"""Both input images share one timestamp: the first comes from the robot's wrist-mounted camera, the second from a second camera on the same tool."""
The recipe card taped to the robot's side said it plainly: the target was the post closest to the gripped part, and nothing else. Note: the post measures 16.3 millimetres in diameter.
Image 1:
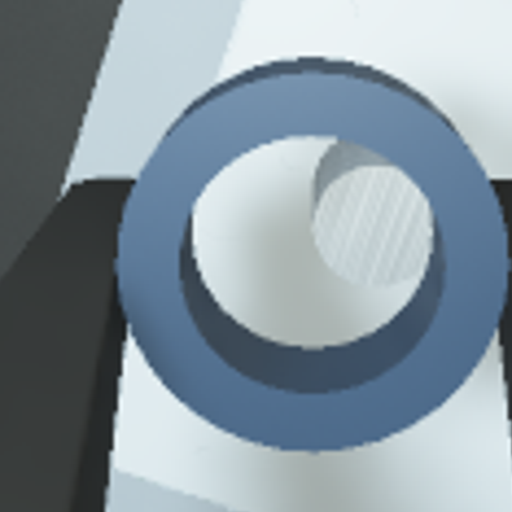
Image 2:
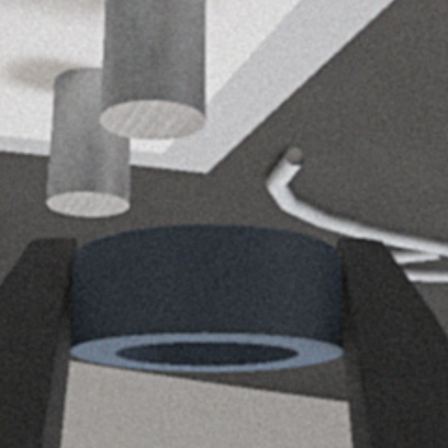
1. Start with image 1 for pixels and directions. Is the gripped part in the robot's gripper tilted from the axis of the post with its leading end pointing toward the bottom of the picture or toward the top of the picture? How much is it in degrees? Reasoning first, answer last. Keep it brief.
Leading end at x=312, y=233
10 mm back along its center line: x=312, y=256
If it were straight, that would be at x=312, y=256
The difference has a component of 0.0 px toward the top of the picture
At about 9.18 px/mm, that's 0.0 / 9.18 = 0.0 mm
Its tail end leans asin(0.0 / 10) = 0° that way
Final answer: 0°
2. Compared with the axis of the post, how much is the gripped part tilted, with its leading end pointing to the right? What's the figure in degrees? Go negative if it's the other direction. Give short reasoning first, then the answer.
Leading end at x=312, y=233
10 mm back along its center line: x=312, y=256
If it were straight, that would be at x=312, y=256
The difference has a component of 0.0 px to the right
At about 9.49 px/mm, that's 0.0 / 9.49 = 0.0 mm
Its tail end leans asin(0.0 / 10) = 0° that way
Final answer: 0
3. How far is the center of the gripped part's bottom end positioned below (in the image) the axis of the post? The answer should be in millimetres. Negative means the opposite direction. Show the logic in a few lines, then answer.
Leading end at x=312, y=233, post at x=376, y=227
Gap along the axis ≈ 20.5 mm
Pushed straight on, it lands at x=312, y=194
Its miss has a component of 32.6 px toward the top of the picture
Scale that way ≈ 7.56 px/mm
Offset = 32.6 / 7.56 = 4.3 mm
Final answer: -4.3
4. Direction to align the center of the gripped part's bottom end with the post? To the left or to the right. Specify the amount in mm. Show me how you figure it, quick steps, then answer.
Leading end at x=312, y=233, post at x=376, y=227
Gap along the axis ≈ 20.5 mm
Pushed straight on, it lands at x=312, y=194
Its miss has a component of 64.4 px to the left
Scale that way ≈ 7.76 px/mm
Offset = 64.4 / 7.76 = 8.3 mm
Final answer: right, 8.3 mm
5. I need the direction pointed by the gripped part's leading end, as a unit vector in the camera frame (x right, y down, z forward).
[0.02, -0.19, 0.98]
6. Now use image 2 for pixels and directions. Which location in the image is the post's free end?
x=152, y=121
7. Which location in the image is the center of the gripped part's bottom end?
x=207, y=259
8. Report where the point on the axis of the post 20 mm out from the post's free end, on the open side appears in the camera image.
x=150, y=248
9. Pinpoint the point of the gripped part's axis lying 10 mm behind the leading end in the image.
x=206, y=324
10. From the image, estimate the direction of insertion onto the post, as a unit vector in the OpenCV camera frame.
[0.01, -0.96, 0.27]
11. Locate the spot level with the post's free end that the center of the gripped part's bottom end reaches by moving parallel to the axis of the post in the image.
x=207, y=131
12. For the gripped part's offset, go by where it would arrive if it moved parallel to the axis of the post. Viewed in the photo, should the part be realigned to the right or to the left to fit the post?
Left
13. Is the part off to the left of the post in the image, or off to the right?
It's off to the right.
